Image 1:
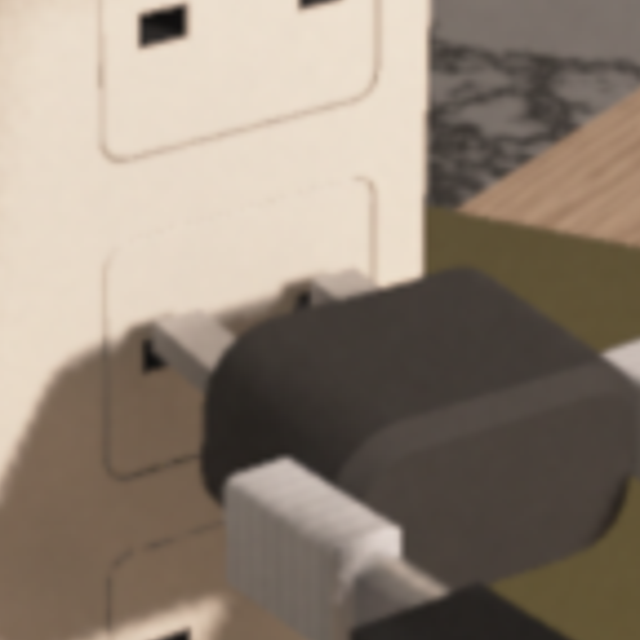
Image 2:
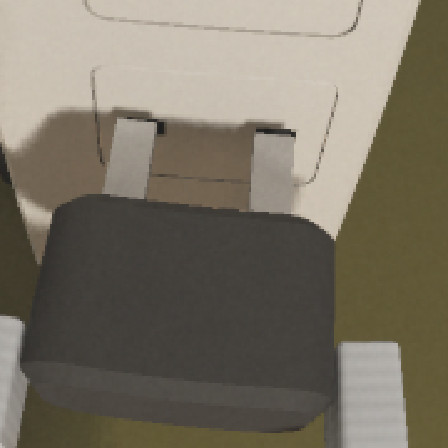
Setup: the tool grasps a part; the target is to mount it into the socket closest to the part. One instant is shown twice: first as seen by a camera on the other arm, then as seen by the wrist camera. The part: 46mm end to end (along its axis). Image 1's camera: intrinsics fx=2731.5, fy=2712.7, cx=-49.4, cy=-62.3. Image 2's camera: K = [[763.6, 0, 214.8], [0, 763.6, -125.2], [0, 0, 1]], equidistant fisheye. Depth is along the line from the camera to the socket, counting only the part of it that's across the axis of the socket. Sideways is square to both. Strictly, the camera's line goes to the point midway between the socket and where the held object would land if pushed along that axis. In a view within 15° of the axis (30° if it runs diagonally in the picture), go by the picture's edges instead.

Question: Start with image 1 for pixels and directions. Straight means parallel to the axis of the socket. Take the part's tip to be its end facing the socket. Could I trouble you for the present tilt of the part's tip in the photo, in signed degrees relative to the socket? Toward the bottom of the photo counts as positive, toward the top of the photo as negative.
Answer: -4°

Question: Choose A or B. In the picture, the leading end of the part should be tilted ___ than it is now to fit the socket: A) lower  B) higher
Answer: A

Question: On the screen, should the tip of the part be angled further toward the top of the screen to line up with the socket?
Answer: No

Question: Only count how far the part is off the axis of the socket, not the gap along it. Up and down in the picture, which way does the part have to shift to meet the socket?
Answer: Down

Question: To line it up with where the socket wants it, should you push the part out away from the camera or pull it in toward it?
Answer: Push out

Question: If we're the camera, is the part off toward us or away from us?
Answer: toward us

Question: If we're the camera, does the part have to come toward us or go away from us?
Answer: away from us
